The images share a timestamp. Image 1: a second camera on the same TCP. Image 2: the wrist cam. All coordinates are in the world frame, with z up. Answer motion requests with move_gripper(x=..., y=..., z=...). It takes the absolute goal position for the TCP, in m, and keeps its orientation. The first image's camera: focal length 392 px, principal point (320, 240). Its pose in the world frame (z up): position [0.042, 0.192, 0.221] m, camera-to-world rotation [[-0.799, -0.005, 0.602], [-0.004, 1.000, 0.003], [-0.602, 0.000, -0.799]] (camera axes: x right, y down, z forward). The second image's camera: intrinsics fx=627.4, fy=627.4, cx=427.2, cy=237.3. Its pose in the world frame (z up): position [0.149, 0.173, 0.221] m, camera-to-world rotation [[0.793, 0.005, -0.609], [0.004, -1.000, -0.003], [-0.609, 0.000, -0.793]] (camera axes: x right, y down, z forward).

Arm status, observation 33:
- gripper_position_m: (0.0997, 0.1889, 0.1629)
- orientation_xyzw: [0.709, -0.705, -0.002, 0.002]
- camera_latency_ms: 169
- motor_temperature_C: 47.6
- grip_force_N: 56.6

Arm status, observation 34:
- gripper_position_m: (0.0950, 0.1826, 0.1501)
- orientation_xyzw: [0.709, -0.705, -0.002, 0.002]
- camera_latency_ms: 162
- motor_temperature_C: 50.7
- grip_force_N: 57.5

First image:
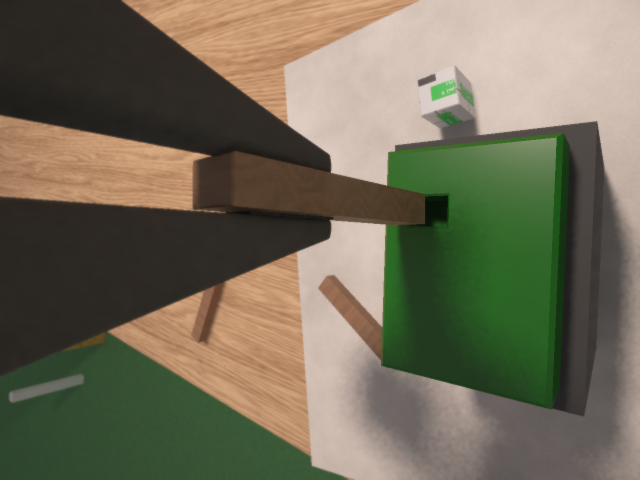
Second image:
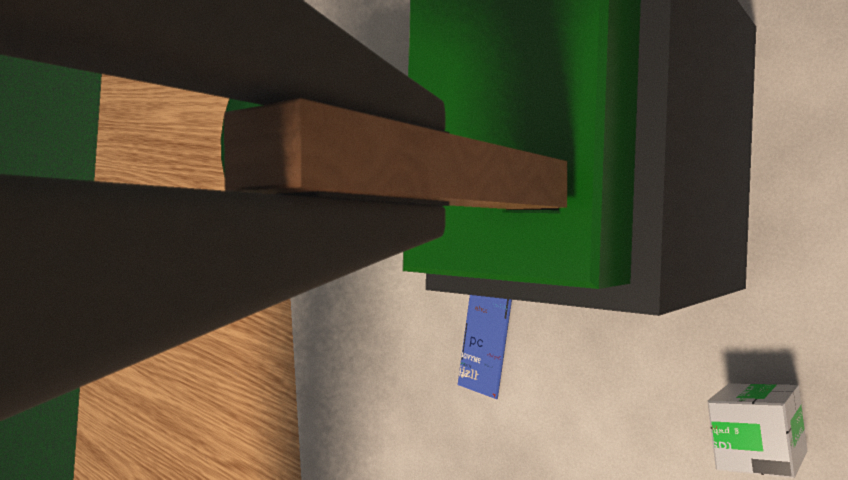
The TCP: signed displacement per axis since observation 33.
(-0.0047, -0.0063, -0.0128)

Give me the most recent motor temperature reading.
50.7 C

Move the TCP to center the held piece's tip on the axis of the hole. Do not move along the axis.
move_gripper(x=0.0908, y=0.1828, z=0.1501)
